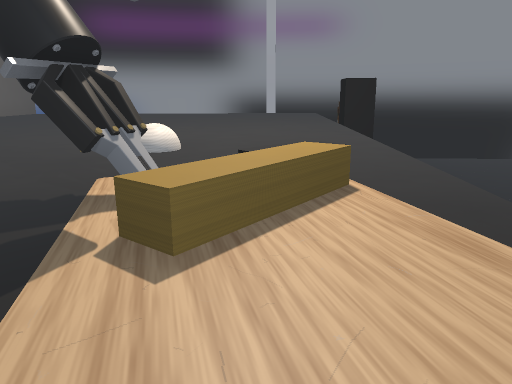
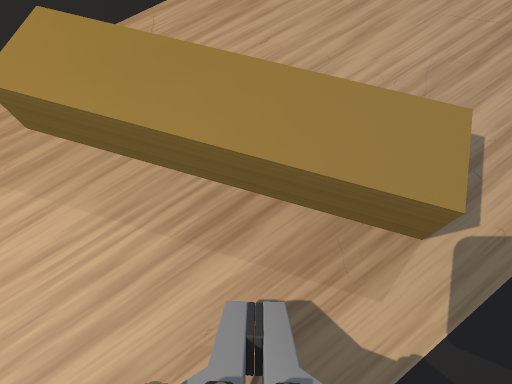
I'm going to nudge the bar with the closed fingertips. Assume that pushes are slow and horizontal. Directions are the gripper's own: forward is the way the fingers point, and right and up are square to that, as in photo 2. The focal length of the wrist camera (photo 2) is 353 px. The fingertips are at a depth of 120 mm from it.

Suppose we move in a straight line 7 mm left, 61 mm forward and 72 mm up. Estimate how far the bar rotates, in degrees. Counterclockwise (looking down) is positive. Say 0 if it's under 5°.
21
